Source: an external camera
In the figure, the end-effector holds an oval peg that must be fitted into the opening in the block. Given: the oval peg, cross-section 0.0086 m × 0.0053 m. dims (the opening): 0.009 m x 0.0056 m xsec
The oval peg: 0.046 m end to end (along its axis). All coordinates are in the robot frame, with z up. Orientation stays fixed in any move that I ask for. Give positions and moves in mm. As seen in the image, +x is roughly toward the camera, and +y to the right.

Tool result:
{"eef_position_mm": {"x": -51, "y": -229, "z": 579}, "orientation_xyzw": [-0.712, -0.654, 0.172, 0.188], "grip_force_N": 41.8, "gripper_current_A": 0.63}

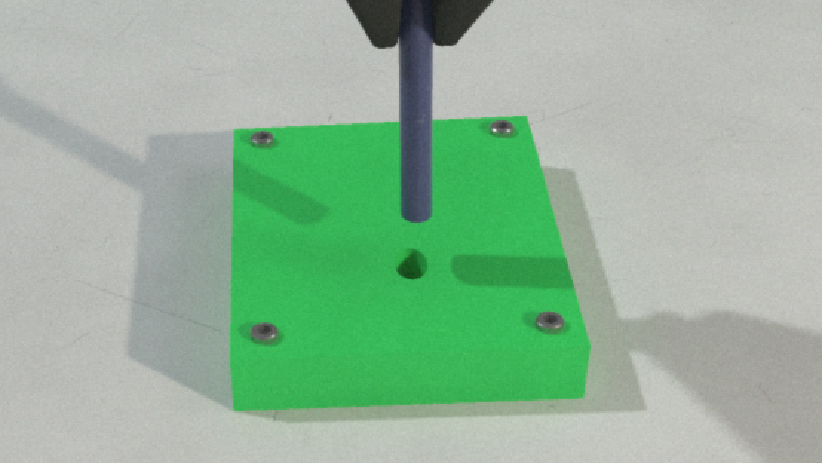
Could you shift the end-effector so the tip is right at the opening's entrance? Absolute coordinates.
{"x": -51, "y": -230, "z": 569}
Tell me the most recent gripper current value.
0.63 A
